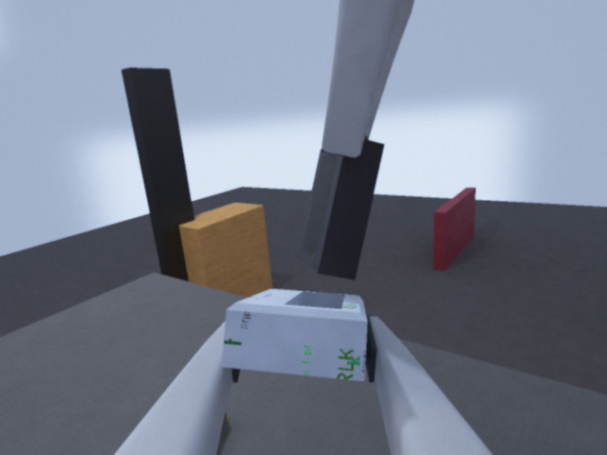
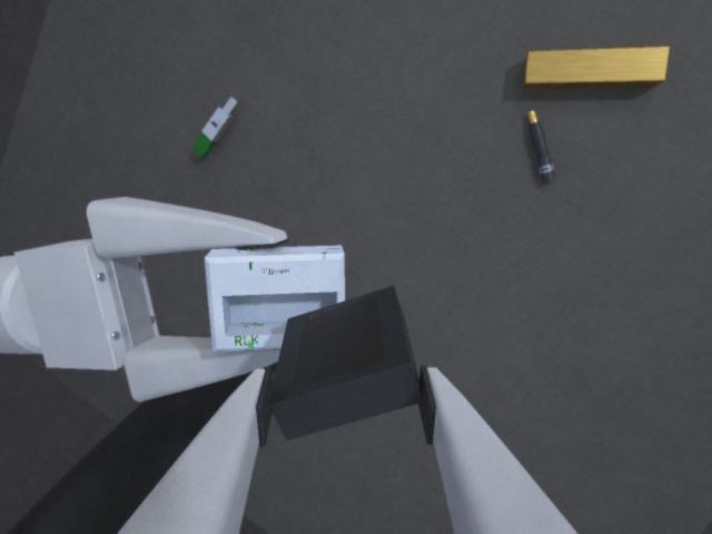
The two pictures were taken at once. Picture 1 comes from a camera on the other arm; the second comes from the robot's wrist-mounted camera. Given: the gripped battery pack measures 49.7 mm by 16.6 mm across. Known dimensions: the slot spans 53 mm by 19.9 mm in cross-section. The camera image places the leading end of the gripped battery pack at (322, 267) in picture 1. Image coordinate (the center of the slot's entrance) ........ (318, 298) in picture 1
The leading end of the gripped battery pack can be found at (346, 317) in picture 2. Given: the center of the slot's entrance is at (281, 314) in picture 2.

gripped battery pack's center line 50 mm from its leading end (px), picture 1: (344, 164)
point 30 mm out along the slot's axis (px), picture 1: (323, 224)
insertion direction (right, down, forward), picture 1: [-0.06, 1.00, -0.07]
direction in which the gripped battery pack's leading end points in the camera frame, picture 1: [-0.21, 0.98, 0.03]
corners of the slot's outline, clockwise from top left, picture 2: (221, 296), (337, 291), (338, 331), (225, 336)
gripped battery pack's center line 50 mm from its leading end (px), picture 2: (346, 387)
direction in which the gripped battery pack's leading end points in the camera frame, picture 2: [-0.02, -0.39, 0.92]
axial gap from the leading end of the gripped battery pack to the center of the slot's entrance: 12.0 mm
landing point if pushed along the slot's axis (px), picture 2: (344, 308)
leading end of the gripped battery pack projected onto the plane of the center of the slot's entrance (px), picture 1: (321, 292)
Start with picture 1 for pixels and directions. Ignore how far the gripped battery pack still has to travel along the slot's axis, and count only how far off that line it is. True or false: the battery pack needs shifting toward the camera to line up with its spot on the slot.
True
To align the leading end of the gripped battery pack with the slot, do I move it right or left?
left
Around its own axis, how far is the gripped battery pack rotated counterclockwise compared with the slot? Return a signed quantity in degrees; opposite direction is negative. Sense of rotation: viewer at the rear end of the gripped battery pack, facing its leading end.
19
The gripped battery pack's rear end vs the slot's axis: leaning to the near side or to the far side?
near side
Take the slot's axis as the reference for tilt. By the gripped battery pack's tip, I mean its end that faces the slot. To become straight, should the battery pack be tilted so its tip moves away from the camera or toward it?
It should be tilted so its tip moves toward the camera.
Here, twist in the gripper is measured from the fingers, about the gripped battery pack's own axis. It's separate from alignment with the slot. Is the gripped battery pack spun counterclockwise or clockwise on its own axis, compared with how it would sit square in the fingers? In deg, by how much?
counterclockwise, 19 deg
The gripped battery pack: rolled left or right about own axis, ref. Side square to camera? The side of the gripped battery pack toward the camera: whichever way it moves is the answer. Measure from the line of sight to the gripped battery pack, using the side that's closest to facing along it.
right
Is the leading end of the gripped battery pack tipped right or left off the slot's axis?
left
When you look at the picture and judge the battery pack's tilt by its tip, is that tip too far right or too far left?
The tip is too far left.
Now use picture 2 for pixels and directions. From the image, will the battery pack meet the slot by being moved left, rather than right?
Yes
